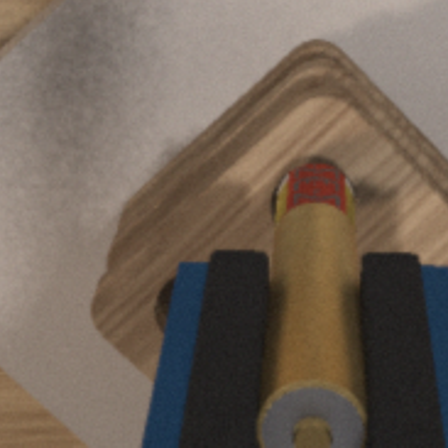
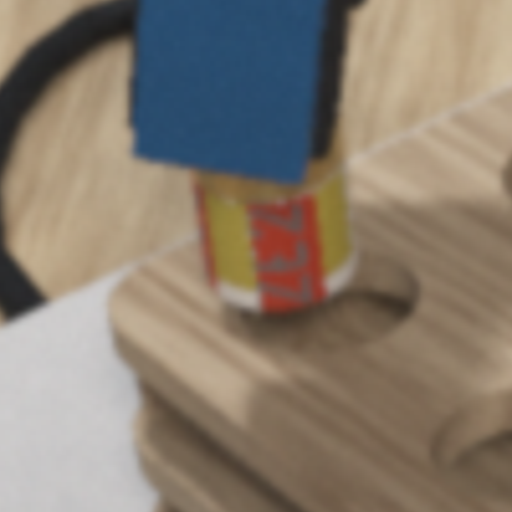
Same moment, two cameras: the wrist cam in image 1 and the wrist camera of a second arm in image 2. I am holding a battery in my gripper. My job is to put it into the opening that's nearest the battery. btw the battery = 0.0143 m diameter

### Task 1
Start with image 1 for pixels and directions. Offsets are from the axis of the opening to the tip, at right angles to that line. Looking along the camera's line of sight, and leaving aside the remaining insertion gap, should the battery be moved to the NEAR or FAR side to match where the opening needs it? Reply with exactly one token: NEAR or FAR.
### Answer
FAR

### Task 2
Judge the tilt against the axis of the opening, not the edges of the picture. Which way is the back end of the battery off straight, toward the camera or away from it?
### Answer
Away from the camera, by 2°.

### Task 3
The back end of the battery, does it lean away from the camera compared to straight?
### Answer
Yes

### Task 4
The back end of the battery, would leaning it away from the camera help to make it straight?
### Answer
No

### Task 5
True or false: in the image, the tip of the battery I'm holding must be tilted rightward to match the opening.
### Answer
False

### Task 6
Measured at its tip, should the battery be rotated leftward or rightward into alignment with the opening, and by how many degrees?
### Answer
Leftward, 3°

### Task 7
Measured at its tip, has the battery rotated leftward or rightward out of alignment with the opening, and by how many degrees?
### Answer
Rightward, 3°
